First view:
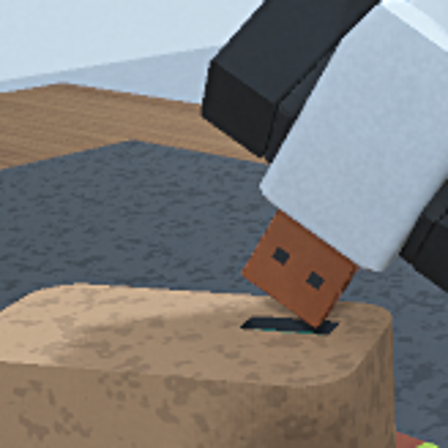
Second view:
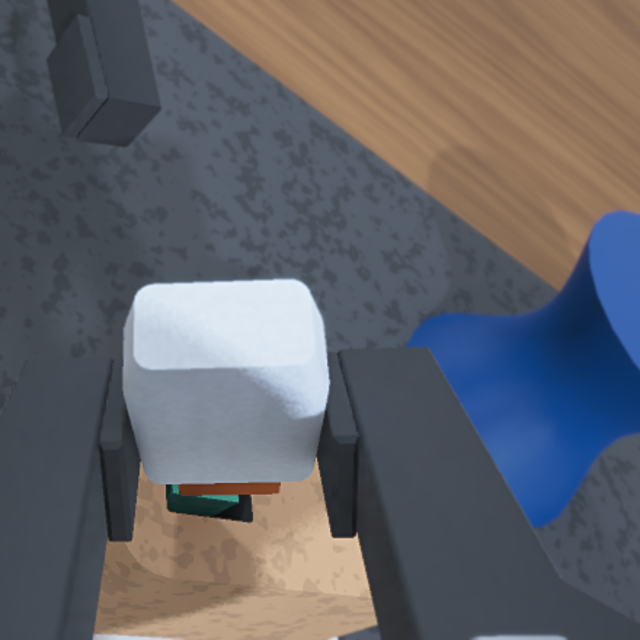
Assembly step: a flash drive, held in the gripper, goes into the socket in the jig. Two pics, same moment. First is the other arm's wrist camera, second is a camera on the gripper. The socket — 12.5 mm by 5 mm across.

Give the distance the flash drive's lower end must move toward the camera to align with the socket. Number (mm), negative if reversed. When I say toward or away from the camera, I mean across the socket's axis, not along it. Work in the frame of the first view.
-1.0
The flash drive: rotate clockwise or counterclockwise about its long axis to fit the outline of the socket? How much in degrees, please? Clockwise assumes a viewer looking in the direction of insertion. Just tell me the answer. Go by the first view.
counterclockwise, 2°
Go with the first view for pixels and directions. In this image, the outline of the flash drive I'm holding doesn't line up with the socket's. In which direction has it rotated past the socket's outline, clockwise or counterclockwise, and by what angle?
Clockwise, 2°.
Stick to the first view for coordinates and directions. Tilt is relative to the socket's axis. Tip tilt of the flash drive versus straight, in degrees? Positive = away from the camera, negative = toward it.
+14°
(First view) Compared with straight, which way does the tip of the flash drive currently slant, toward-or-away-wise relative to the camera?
Away from the camera
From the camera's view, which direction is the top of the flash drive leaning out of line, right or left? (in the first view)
Right
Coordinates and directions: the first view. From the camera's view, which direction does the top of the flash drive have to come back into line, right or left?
Left
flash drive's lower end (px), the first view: x=284, y=296
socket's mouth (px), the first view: x=289, y=325
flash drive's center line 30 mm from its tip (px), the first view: x=402, y=104
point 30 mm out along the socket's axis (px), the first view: x=273, y=95
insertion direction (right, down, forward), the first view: [0.03, 0.91, 0.41]
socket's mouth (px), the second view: x=209, y=497
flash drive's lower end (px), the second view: x=228, y=477
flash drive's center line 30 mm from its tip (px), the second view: x=224, y=369
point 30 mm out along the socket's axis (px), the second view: x=366, y=408
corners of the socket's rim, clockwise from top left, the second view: x=164, y=471, x=250, y=484, x=253, y=523, x=166, y=511
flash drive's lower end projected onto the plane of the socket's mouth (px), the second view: x=209, y=488
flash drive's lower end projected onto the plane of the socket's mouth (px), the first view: x=286, y=328
